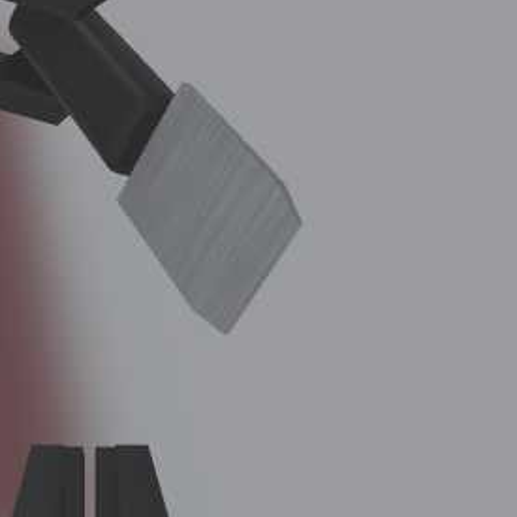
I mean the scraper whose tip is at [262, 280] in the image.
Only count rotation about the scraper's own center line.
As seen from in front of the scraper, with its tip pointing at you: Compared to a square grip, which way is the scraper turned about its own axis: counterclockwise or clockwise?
Clockwise
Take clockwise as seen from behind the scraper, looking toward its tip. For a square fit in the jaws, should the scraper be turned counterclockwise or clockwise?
Clockwise
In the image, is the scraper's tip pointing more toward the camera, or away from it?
Toward
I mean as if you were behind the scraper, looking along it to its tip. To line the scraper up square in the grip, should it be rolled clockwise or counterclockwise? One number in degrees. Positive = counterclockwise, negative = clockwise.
-17
